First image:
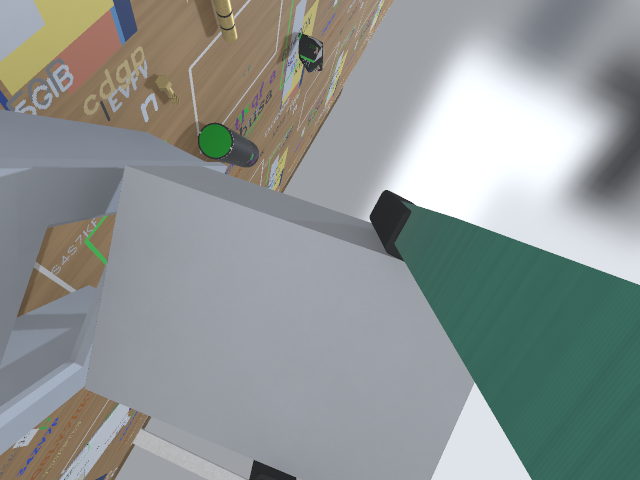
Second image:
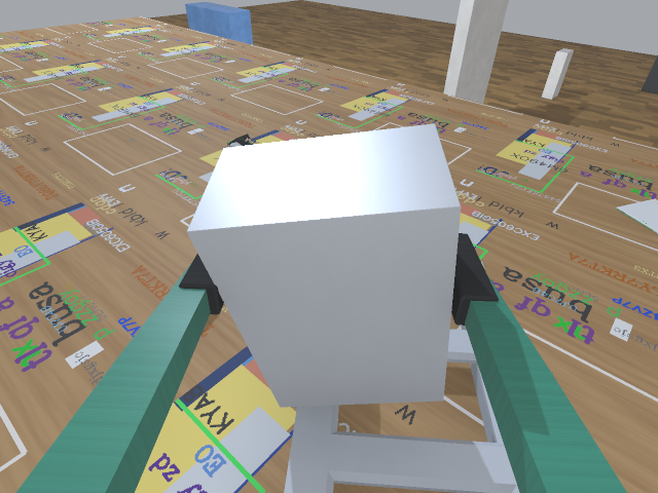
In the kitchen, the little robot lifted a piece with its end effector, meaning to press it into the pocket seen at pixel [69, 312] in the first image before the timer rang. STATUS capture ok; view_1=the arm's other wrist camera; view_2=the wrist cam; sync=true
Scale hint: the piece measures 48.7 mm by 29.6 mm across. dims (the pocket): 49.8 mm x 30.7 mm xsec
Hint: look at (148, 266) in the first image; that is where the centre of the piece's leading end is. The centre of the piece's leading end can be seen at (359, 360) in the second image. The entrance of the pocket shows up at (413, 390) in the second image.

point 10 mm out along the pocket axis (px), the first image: (107, 331)
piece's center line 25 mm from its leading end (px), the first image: (246, 303)
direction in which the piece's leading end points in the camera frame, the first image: [-0.94, -0.33, 0.11]
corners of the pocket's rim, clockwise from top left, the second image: (342, 348), (477, 357), (498, 440), (337, 428)
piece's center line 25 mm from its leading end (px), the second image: (350, 313)
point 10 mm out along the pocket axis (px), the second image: (417, 372)
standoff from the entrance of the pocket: 13 mm
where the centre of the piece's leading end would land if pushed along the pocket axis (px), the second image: (357, 383)
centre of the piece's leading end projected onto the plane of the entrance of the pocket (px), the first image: (98, 242)
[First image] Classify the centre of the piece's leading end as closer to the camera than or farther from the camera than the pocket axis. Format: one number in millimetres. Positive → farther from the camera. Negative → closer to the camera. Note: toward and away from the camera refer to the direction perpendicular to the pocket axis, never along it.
-9
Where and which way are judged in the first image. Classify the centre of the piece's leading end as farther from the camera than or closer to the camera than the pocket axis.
closer
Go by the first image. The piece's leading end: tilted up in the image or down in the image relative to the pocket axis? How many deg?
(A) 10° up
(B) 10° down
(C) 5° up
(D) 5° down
D
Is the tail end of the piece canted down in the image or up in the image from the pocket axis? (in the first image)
up
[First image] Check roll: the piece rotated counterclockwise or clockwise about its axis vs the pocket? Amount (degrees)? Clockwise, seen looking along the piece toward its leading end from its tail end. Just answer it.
2° counterclockwise
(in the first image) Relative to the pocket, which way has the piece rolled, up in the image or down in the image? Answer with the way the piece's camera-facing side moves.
down
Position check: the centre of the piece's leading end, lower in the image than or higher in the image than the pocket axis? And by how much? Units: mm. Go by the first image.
17 mm higher
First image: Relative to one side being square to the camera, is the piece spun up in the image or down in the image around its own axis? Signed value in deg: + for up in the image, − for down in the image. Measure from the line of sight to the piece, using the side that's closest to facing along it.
-26
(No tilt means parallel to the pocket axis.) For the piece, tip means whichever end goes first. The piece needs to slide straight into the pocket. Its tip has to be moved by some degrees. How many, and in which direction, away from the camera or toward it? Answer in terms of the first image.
10 degrees, toward the camera.
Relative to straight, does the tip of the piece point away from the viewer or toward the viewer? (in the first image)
away
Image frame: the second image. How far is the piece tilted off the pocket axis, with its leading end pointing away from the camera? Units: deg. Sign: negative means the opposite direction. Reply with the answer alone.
8
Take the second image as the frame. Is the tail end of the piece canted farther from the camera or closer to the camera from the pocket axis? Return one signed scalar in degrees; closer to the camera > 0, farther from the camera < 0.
8
